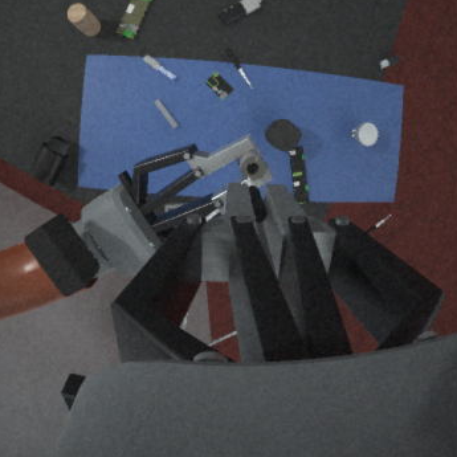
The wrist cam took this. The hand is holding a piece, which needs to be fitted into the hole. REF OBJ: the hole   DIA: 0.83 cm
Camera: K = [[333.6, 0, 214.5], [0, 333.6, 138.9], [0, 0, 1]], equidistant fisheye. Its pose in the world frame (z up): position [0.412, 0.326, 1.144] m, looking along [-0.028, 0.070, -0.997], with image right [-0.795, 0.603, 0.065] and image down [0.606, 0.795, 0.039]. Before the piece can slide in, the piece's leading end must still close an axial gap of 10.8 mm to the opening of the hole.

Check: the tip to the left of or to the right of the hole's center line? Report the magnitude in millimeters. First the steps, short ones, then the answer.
Tip at [248, 177], hole at [253, 168]
Gap along the axis ≈ 10.8 mm
Pushed straight in, it lands at [247, 173]
Its miss has a component of 5.5 px to the left
Scale that way ≈ 1.52 px/mm
Offset = 5.5 / 1.52 = 3.6 mm
So: left, 3.6 mm
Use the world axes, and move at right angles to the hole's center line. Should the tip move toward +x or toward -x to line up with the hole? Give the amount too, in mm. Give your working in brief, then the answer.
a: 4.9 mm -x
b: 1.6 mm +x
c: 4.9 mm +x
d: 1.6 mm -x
Move to the right ≈ 3.6 mm, along [-0.79, 0.60, 0.11]
Move toward the bottom of the picture ≈ -3.4 mm, along [0.60, 0.80, -0.08]
x: 3.6 × -0.79 + -3.4 × 0.6 = -4.9 mm
So: a
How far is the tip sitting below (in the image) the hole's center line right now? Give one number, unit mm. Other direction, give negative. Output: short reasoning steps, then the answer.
Tip at [248, 177], hole at [253, 168]
Gap along the axis ≈ 10.8 mm
Pushed straight in, it lands at [247, 173]
Its miss has a component of 5.0 px toward the bottom of the picture
Scale that way ≈ 1.48 px/mm
Offset = 5.0 / 1.48 = 3.4 mm
So: 3.4
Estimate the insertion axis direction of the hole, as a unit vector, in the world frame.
[-0.14, 0.00, -0.99]
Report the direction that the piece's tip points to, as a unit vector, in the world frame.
[-0.12, 0.03, -0.99]
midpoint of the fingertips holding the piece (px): [255, 203]
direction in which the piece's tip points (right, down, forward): [0.05, -0.09, 0.99]
